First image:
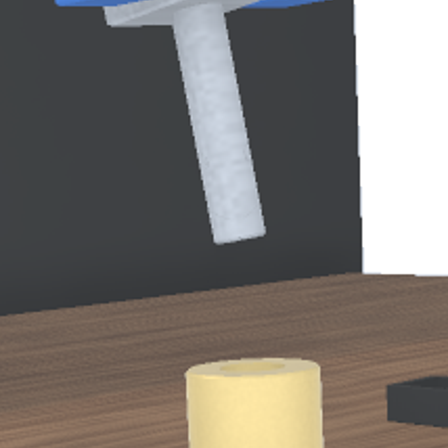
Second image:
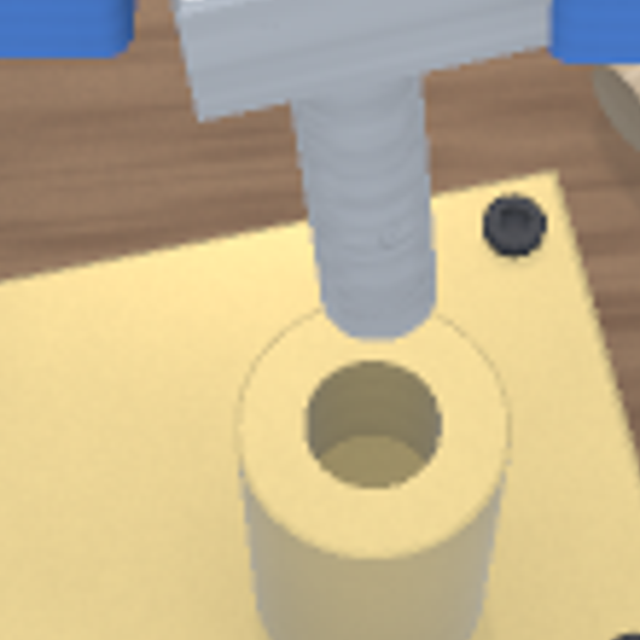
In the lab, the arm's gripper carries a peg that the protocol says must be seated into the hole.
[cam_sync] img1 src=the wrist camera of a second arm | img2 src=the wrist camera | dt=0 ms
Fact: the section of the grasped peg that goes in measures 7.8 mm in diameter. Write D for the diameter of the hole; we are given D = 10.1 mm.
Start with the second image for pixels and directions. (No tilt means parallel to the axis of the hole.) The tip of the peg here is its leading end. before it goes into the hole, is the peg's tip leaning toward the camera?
yes
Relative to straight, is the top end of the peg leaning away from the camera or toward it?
It leans 8 degrees away from the camera.
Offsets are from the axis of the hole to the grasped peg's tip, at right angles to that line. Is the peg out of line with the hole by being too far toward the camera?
No
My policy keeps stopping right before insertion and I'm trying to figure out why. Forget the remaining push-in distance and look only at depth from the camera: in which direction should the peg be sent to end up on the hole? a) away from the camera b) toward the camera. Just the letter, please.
b
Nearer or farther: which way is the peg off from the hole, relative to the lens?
Farther
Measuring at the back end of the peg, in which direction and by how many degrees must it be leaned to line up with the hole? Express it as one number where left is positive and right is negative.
-4°
